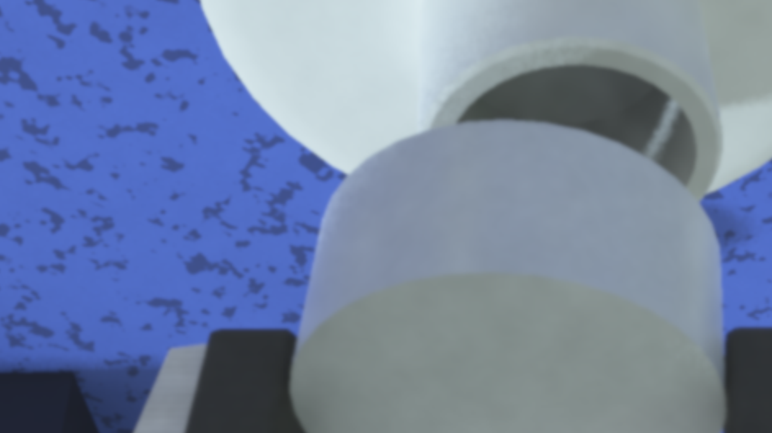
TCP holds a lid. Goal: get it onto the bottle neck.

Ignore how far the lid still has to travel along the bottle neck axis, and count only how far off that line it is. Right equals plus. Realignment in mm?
4.0 mm
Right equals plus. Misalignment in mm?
-4.0 mm
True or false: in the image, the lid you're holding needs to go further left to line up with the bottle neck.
False
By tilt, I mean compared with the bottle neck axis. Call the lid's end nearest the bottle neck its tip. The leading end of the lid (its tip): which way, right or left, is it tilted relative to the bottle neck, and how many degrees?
Right, 6°
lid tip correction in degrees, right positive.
-6
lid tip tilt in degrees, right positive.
6
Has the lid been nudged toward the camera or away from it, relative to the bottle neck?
Away from it
